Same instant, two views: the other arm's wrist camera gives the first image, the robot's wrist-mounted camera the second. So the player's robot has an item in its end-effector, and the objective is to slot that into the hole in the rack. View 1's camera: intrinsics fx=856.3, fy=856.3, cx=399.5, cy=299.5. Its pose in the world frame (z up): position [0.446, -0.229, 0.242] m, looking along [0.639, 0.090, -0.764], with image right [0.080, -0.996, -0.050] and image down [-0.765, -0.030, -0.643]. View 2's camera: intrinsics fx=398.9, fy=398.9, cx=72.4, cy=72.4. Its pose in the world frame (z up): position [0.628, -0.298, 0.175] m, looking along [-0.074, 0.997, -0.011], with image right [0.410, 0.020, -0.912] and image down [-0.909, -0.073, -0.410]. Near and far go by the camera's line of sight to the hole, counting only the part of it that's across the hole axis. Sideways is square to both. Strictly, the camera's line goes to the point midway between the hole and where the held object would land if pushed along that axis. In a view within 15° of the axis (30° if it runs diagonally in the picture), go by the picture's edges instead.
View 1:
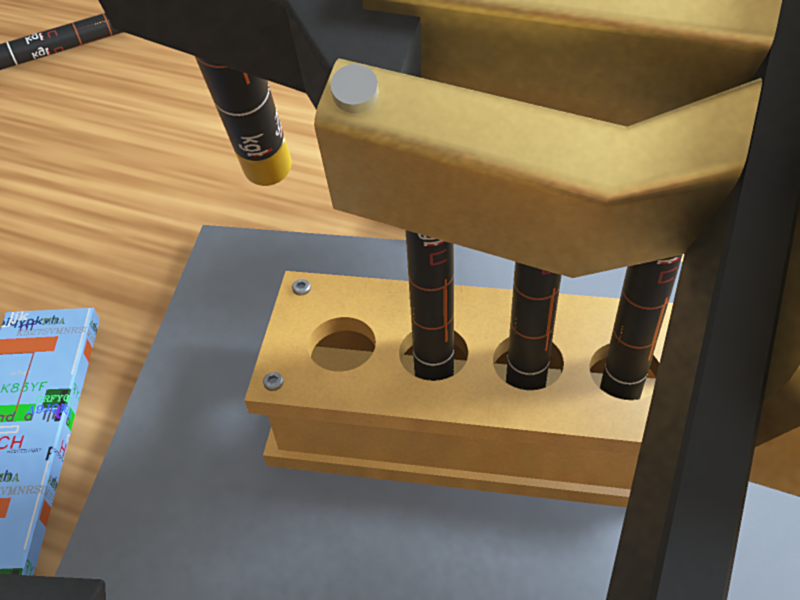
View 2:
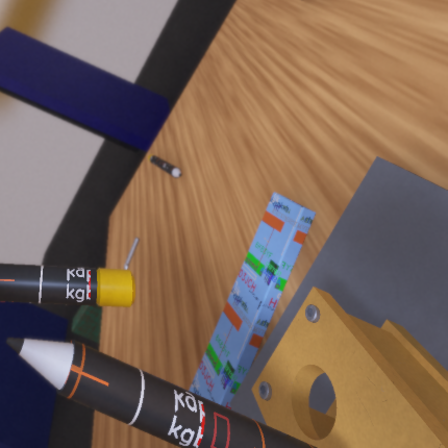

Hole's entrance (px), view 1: (341, 343)
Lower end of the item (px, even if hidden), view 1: (267, 166)
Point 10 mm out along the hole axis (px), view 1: (337, 317)
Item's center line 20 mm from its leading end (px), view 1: (247, 110)
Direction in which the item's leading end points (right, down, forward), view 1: [0.03, 0.33, 0.94]
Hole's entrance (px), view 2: (312, 400)
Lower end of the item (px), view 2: (132, 288)
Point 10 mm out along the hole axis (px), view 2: (278, 385)
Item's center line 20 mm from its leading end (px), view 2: (63, 284)
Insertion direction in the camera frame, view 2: [0.91, 0.41, 0.01]
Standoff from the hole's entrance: 52.4 mm
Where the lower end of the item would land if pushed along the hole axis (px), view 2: (298, 361)
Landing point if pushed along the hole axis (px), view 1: (304, 331)
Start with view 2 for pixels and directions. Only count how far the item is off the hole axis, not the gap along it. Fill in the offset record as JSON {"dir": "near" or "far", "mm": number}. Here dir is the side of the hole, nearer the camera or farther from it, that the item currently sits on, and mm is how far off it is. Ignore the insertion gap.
{"dir": "far", "mm": 6.8}
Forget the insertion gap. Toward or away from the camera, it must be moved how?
Toward the camera
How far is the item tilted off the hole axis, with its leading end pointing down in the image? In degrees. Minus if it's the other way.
-19
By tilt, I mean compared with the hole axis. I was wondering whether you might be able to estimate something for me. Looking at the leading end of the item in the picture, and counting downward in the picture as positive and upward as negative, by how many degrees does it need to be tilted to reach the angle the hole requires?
+19°
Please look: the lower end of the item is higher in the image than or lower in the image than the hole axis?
Higher
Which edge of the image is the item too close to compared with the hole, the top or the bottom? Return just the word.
top
